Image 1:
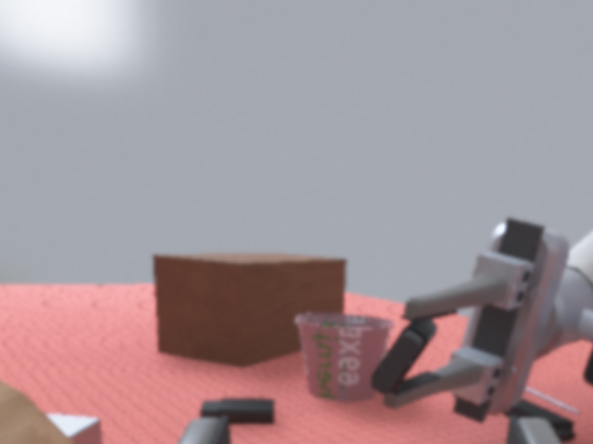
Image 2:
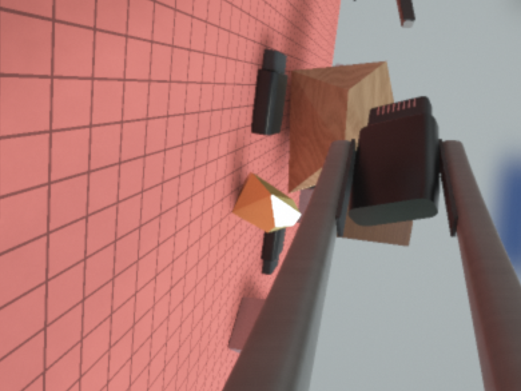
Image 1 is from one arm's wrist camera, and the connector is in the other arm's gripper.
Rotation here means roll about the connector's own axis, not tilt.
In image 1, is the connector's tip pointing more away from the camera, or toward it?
Toward

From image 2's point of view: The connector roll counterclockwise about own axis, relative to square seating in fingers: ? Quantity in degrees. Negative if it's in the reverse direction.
+21

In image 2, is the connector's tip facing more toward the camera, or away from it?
Away

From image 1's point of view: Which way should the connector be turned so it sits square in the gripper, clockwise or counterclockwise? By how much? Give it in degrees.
21 degrees counterclockwise
